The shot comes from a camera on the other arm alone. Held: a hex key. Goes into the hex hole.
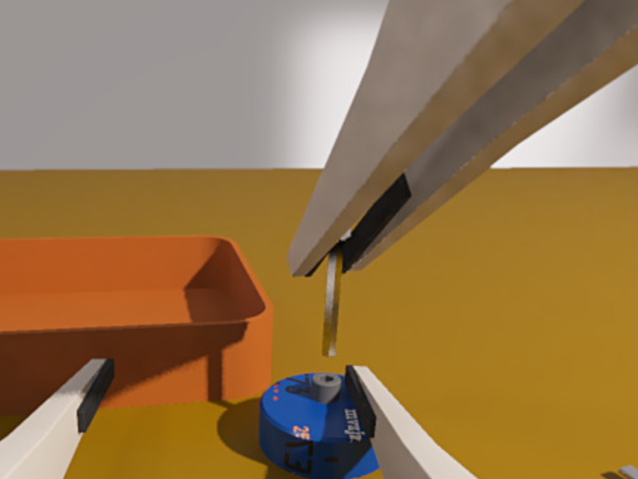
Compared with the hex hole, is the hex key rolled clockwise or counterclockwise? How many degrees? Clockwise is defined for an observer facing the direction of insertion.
Hard to tell from this view: somewhere between 28° clockwise and 11° counterclockwise. I'd look again from closer, or from another side.
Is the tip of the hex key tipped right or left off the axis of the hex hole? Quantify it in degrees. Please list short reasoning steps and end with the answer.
Tip at (328, 354)
30 mm back along its center line: (335, 252)
If it were straight, that would be at (336, 252)
The difference has a component of 0.7 px left
At about 3.76 px/mm, that's 0.7 / 3.76 = 0.2 mm
Its top leans asin(0.2 / 30) = 0° that way
Final answer: 0°
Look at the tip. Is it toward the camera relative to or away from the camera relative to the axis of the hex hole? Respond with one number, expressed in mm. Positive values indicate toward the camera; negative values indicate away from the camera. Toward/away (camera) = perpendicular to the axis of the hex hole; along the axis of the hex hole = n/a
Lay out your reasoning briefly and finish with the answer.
Tip at (328, 354), hex hole at (326, 378)
Gap along the axis ≈ 8.8 mm
Pushed straight in, it lands at (326, 381)
Its miss has a component of 3.3 px toward the camera
Scale that way ≈ 1.54 px/mm
Offset = 3.3 / 1.54 = 2.1 mm
Final answer: 2.1
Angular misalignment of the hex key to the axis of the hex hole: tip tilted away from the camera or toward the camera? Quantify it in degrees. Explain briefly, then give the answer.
If it were straight, the hex key would be seen about 65° from end-on
It's seen about 65° from end-on
Its top leans 65 - 65 = 0°
Final answer: 0°
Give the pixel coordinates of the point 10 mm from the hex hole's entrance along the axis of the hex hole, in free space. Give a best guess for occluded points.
(328, 347)
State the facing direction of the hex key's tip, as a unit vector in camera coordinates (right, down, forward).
[-0.03, 0.90, 0.44]
